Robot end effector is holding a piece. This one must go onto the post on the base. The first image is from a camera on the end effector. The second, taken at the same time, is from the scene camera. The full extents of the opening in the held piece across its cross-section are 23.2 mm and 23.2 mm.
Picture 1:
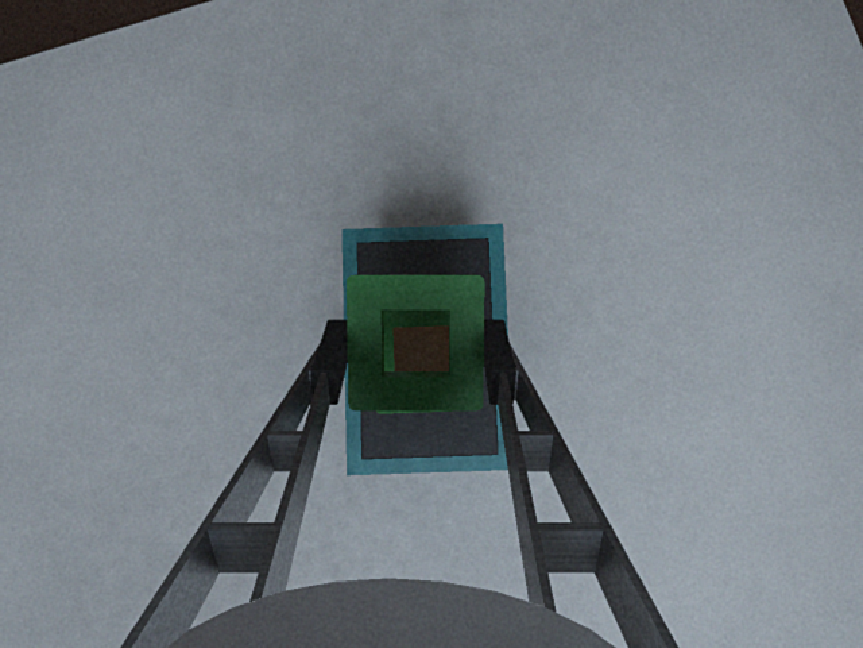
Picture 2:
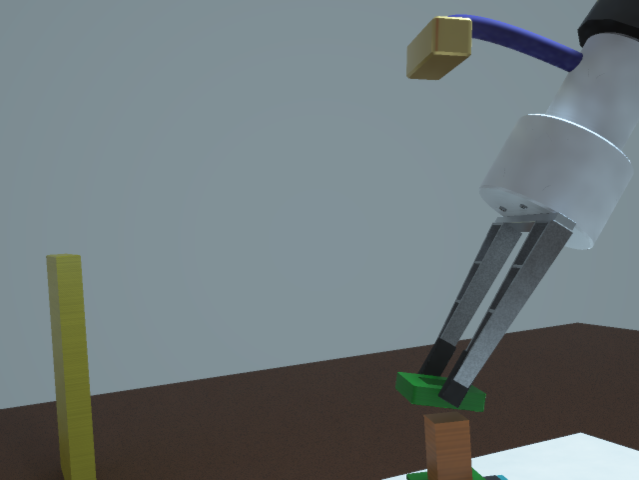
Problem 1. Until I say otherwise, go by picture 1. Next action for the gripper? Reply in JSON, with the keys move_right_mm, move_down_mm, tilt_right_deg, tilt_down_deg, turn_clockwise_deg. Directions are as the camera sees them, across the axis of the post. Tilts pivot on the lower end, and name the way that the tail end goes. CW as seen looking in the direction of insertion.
{"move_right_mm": 2.4, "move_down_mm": 5.6, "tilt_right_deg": 0, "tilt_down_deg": -11, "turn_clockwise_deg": -2}

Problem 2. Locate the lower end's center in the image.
[416, 339]

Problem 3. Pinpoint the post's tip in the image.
[423, 356]

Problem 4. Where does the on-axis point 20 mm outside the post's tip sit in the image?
[422, 354]

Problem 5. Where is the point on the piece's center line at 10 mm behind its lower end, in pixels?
[415, 343]

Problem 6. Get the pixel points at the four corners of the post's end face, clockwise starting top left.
[393, 327], [452, 325], [455, 385], [394, 387]

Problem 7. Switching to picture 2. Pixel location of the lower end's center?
[437, 399]

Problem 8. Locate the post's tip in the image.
[446, 417]

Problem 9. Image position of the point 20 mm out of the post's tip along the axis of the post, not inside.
[444, 386]

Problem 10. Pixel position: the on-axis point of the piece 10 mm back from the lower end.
[439, 384]

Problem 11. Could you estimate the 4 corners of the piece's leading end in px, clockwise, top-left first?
[394, 388], [460, 395], [484, 412], [411, 404]

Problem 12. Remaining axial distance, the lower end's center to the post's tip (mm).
12.5 mm

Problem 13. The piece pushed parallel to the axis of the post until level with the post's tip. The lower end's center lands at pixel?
[438, 419]

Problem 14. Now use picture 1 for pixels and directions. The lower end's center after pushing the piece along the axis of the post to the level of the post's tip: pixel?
[417, 341]
